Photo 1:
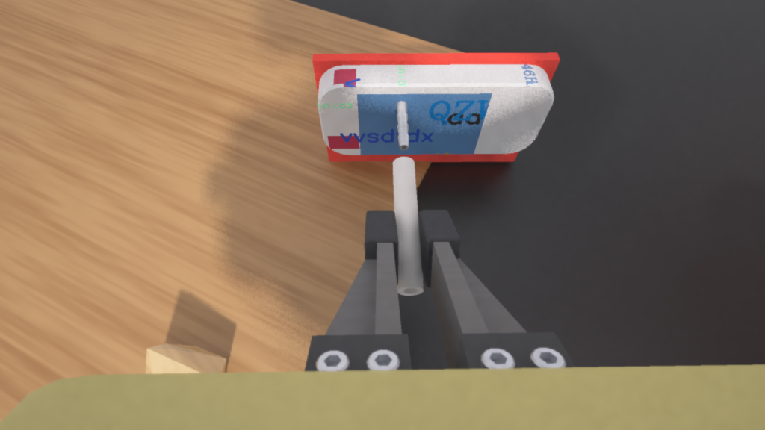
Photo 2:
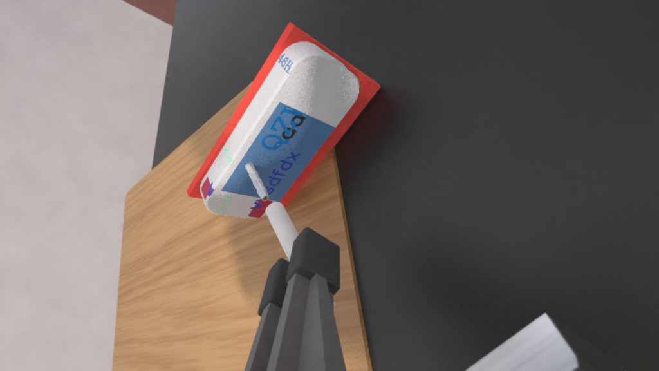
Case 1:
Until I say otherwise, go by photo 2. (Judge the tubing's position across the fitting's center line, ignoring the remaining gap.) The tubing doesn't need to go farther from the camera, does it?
No, it doesn't.
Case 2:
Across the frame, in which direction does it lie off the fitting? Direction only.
right
